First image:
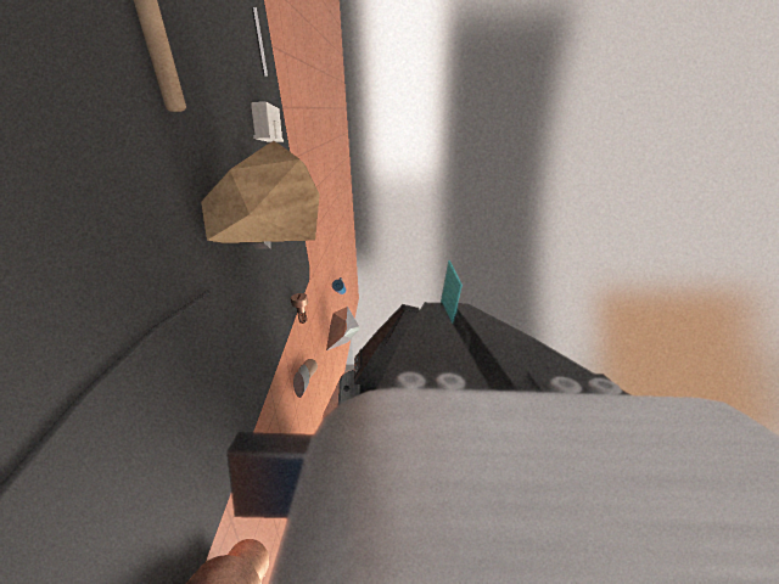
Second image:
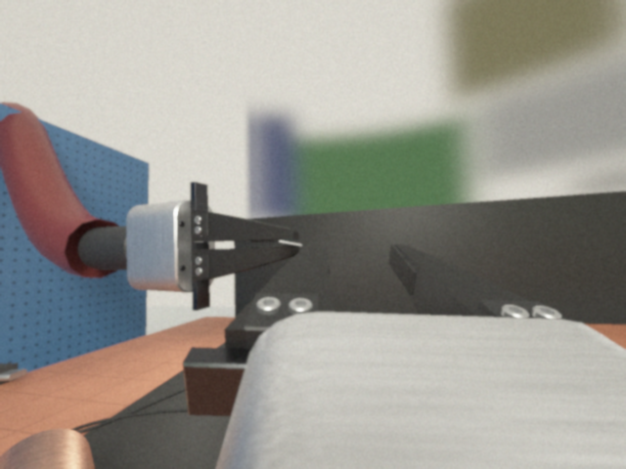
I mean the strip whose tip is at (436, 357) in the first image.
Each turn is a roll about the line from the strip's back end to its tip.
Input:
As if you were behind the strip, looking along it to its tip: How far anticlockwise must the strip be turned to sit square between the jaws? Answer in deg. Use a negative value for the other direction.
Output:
-12.1
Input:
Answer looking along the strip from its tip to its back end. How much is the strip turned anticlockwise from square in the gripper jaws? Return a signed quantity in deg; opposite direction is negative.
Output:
-12.1
